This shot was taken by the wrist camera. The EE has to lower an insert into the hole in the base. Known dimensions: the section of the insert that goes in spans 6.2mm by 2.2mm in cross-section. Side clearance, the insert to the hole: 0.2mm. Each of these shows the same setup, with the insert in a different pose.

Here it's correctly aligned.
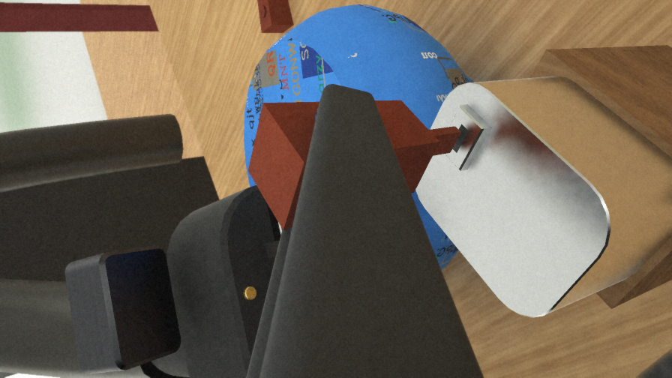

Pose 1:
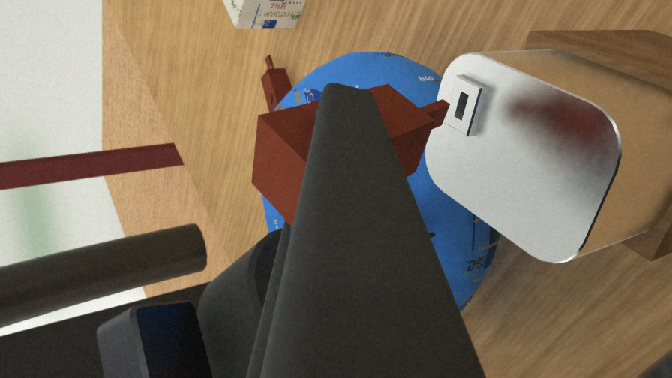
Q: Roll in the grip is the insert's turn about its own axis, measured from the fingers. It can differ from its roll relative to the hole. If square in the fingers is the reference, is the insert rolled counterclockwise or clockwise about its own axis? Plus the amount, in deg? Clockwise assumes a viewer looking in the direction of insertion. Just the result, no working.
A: counterclockwise, 2°
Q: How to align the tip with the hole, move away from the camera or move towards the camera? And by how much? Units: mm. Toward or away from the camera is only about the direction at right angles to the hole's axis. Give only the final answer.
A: away, 2.0 mm
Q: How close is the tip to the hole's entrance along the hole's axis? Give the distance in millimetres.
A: 8.2 mm

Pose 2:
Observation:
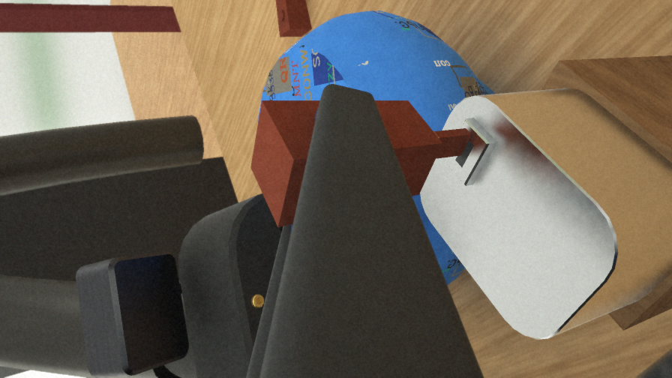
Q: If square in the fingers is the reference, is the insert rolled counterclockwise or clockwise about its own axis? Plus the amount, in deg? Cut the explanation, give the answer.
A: 0°
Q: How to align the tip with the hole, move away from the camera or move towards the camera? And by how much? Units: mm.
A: away, 0.6 mm
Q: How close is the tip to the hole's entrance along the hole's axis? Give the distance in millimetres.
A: 0.3 mm

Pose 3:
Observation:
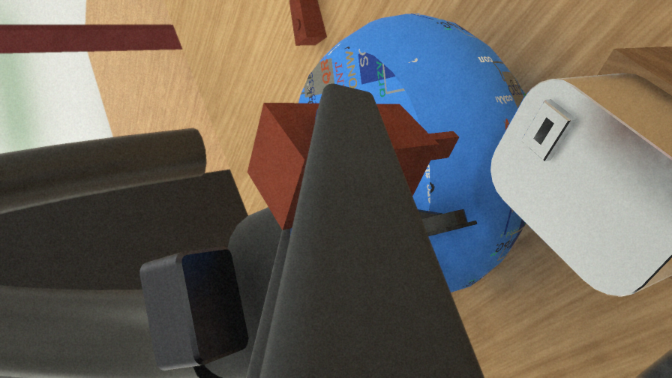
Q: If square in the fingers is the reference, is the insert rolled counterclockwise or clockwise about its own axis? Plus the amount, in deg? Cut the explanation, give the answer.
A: counterclockwise, 2°
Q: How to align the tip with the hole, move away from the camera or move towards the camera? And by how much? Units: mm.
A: towards, 5.5 mm
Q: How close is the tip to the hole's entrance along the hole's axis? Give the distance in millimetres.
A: 26.3 mm

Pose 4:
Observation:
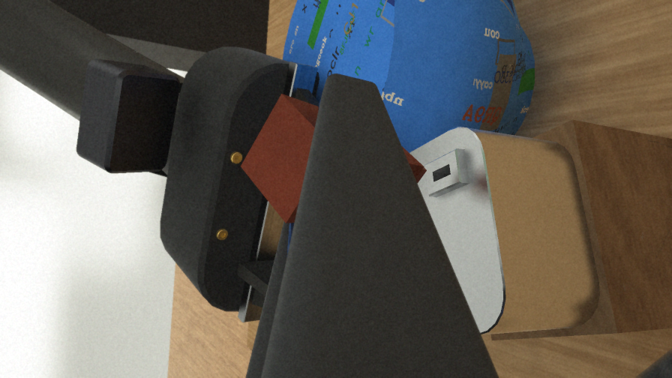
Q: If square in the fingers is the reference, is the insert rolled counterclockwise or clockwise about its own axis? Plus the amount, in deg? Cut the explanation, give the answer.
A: counterclockwise, 3°
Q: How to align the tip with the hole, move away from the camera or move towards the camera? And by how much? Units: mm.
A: towards, 1.1 mm
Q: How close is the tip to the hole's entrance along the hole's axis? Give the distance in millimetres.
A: 6.4 mm

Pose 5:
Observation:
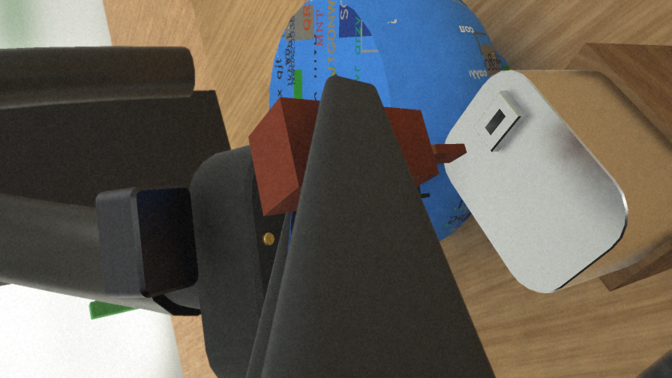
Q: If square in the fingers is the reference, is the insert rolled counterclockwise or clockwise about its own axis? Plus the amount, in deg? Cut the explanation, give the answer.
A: clockwise, 27°
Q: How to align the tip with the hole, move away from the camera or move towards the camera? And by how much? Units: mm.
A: away, 2.3 mm
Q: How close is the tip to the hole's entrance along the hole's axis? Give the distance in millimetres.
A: 15.8 mm

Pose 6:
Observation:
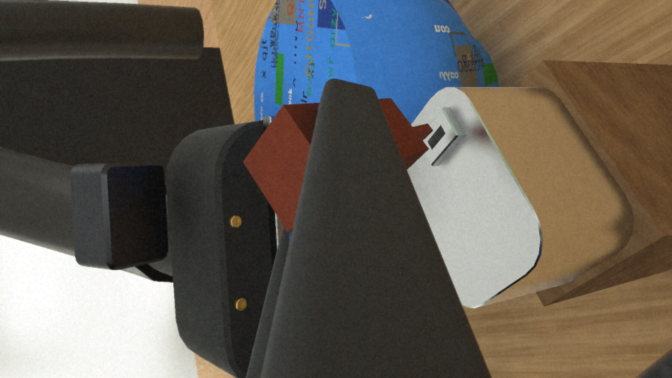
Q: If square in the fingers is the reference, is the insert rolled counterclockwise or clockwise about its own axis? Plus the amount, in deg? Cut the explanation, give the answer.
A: clockwise, 16°
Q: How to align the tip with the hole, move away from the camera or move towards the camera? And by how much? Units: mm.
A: away, 1.3 mm
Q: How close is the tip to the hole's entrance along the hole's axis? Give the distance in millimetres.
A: 5.2 mm
